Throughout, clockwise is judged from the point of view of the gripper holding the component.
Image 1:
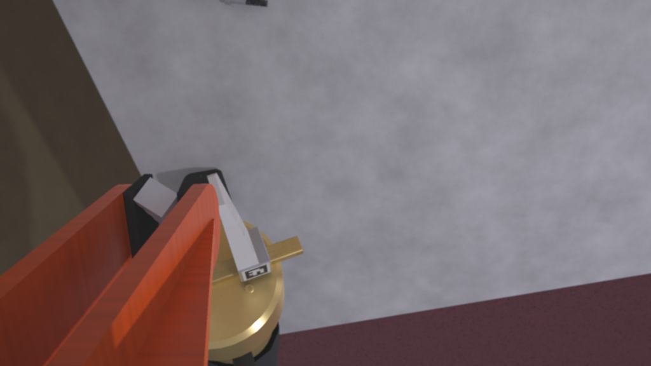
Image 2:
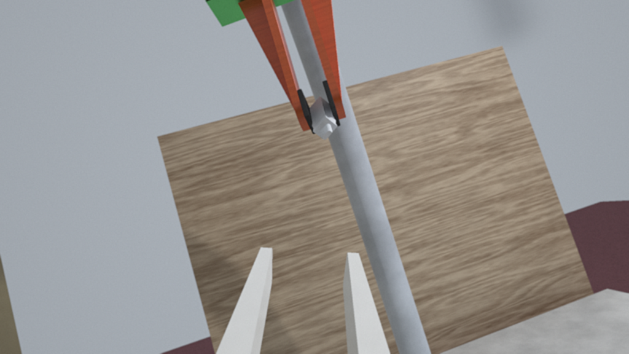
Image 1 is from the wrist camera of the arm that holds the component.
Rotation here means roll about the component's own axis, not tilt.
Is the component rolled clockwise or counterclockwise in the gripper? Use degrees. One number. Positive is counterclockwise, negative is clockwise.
-31
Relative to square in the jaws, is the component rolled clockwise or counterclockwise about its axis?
clockwise
